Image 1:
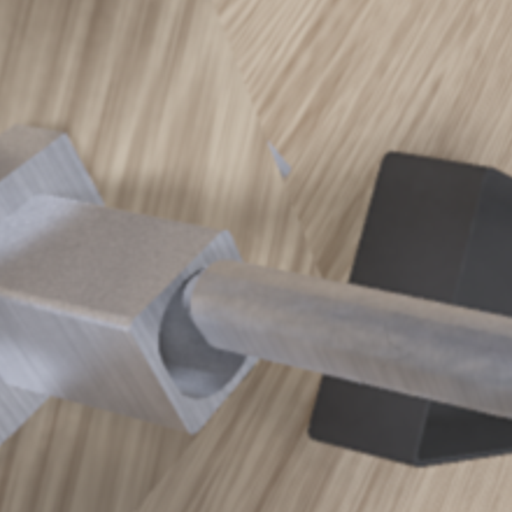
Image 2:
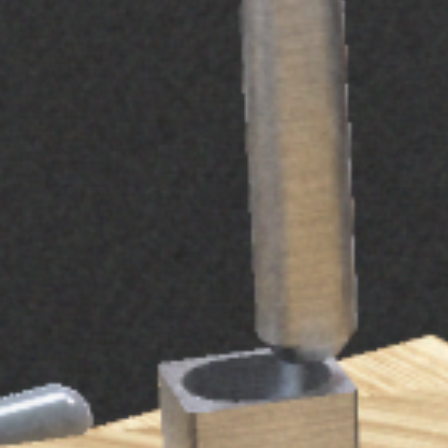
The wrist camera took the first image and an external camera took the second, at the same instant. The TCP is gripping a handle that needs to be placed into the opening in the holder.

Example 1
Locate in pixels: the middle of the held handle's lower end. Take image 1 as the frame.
(203, 299)

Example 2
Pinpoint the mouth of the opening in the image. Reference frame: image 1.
(209, 331)

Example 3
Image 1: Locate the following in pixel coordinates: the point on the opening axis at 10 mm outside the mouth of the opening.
(260, 343)

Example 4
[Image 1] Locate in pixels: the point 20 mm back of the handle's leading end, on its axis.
(311, 323)

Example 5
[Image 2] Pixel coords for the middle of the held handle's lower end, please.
(308, 354)

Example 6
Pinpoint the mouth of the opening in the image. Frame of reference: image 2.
(256, 377)

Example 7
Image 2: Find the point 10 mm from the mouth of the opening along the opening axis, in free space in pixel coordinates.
(253, 316)

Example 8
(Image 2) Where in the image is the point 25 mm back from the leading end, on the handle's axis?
(301, 200)

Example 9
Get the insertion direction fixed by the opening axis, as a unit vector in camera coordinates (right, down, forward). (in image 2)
[0.03, 0.90, 0.44]

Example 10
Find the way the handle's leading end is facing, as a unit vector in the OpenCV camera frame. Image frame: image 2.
[0.03, 0.90, 0.44]

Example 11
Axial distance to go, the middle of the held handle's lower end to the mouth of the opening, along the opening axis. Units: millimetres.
2.4 mm

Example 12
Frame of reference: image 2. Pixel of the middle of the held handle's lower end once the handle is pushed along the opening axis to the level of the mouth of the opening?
(309, 369)

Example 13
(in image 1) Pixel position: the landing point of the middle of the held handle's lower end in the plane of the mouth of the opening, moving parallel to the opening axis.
(190, 296)

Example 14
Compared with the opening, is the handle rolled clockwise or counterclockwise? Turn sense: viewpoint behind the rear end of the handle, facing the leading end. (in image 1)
counterclockwise

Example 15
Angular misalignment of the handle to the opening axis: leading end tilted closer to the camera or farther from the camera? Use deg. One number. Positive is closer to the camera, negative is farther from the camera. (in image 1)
0

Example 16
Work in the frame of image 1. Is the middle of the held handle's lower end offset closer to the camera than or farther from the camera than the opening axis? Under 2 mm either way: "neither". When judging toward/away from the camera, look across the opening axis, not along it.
closer

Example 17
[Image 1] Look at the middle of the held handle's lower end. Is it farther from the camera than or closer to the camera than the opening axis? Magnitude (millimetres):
7.0 mm closer
